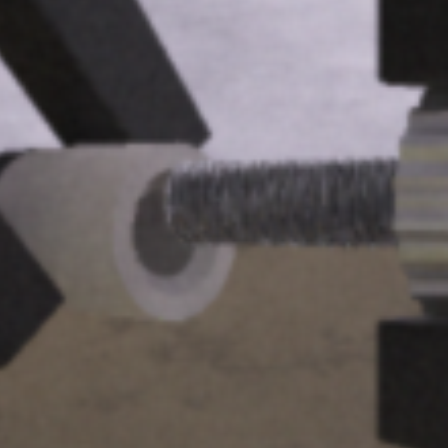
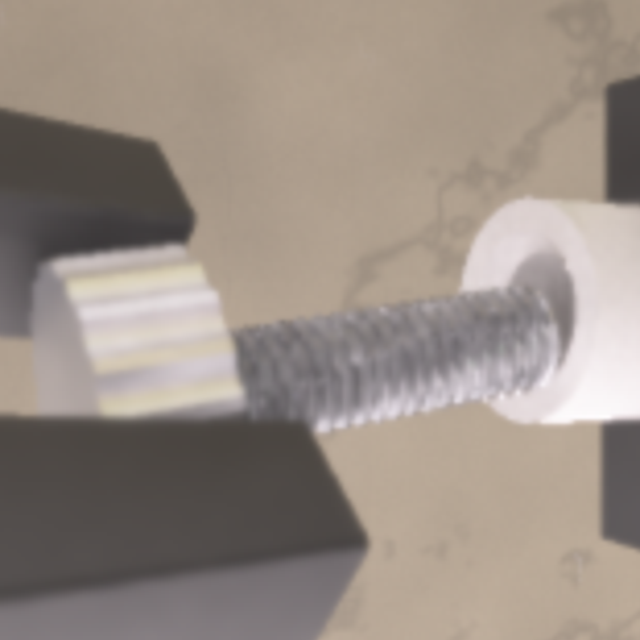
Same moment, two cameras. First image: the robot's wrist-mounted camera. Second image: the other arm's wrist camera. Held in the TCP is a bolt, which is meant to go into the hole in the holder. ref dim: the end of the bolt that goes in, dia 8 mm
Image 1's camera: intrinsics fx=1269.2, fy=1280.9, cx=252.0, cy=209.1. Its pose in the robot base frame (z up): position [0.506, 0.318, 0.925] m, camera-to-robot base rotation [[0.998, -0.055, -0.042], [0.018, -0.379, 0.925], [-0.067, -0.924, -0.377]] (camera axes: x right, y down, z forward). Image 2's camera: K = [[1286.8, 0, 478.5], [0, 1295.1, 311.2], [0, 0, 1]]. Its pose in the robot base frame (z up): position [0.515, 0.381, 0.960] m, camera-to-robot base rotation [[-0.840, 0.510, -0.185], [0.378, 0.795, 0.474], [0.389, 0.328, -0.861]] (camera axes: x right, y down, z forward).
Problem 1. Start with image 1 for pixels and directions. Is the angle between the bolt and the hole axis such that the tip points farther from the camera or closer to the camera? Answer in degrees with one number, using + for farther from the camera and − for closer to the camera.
-11
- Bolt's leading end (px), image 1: (186, 202)
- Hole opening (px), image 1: (177, 231)
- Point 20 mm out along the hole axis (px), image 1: (349, 235)
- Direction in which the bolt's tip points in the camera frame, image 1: [-0.87, 0.00, 0.50]
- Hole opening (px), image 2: (523, 310)
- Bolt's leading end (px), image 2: (531, 336)
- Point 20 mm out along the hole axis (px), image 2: (282, 307)
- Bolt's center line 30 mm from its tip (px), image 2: (119, 409)
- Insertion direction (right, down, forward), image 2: [0.81, 0.01, 0.59]
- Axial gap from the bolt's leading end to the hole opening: 1 mm
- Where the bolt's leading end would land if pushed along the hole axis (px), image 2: (540, 336)
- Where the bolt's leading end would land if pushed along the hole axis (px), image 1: (179, 202)
